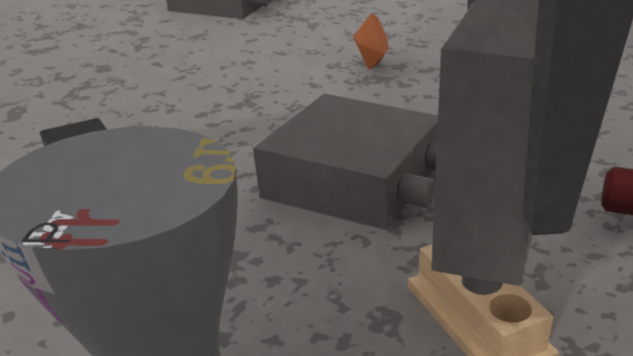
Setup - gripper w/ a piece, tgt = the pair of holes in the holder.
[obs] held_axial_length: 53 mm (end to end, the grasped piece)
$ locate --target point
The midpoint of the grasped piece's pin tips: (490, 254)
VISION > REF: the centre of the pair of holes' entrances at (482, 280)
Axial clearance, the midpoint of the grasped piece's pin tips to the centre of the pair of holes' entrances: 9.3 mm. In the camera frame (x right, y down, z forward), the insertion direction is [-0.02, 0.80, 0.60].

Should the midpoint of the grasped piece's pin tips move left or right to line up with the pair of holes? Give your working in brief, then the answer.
Lower end at (490, 254), pair of holes at (482, 280)
Gap along the axis ≈ 9.3 mm
Pushed straight in, it lands at (487, 286)
Its miss has a component of 5.3 px right
Scale that way ≈ 4.29 px/mm
Offset = 5.3 / 4.29 = 1.2 mm
Answer: left
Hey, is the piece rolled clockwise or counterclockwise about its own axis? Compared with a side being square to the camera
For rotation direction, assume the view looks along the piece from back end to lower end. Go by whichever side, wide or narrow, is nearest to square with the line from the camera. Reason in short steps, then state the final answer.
Across its lower end, its midline runs from (472, 250) to (509, 257)
Square to the camera, that would run from (472, 252) to (509, 256)
So it's rolled about 6° clockwise
Answer: clockwise
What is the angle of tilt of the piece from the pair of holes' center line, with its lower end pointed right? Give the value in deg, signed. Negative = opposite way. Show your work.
Lower end at (490, 254)
50 mm back along its center line: (514, 30)
If it were straight, that would be at (515, 31)
The difference has a component of 1.0 px left
At about 5.58 px/mm, that's 1.0 / 5.58 = 0.2 mm
Its back end leans asin(0.2 / 50) = 0° that way
Answer: 0
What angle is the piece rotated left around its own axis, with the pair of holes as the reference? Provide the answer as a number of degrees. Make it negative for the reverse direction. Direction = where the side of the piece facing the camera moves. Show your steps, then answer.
Across its lower end, its midline runs from (472, 250) to (509, 257)
Matched to the pair of holes, that would run from (475, 259) to (505, 249)
So it's rolled about 44° left
Answer: 44
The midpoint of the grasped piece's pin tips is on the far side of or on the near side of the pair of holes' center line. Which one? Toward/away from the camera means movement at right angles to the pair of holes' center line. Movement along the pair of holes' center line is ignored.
near side
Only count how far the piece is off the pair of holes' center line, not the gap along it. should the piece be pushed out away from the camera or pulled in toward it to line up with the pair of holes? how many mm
pushed out away from the camera, 2.0 mm
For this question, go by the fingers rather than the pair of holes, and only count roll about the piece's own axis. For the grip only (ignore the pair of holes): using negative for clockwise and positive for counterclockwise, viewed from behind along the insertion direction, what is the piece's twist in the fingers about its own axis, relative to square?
-22°
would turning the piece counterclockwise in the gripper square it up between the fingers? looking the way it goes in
yes
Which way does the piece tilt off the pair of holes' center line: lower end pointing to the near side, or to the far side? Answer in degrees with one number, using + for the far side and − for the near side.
-1
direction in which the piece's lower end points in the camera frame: [-0.02, 0.81, 0.59]
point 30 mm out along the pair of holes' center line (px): (494, 168)
